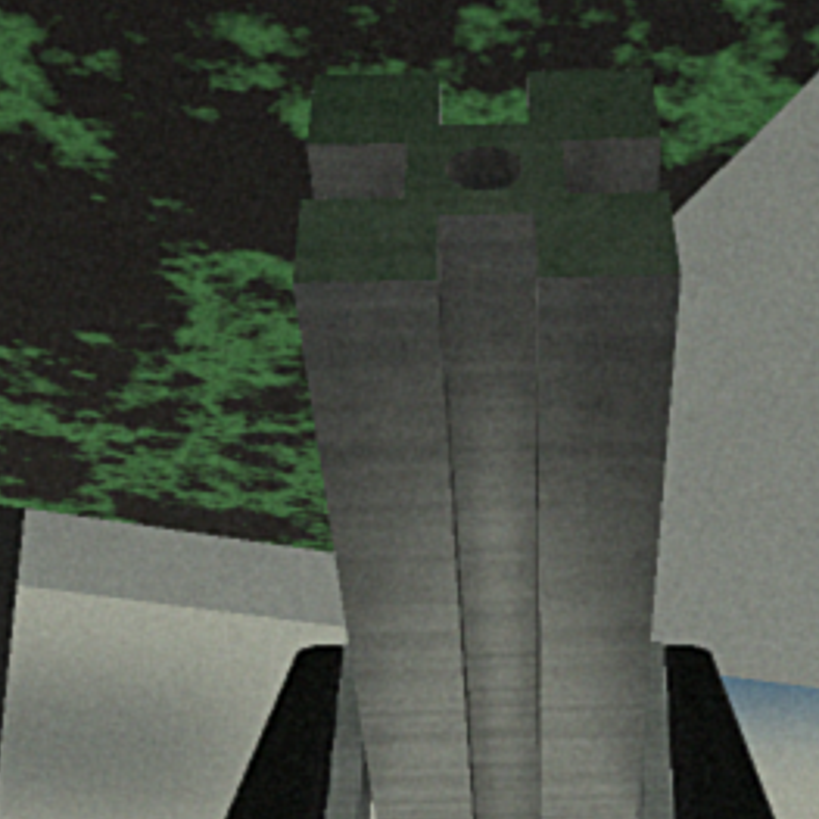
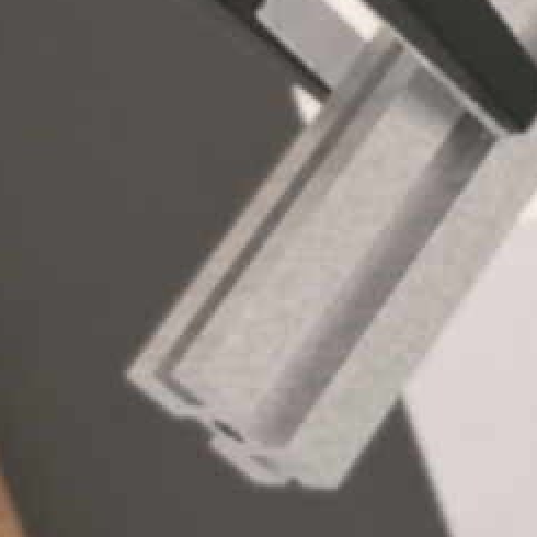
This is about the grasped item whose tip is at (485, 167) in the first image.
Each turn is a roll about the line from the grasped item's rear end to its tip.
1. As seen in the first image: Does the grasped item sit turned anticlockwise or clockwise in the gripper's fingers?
anticlockwise
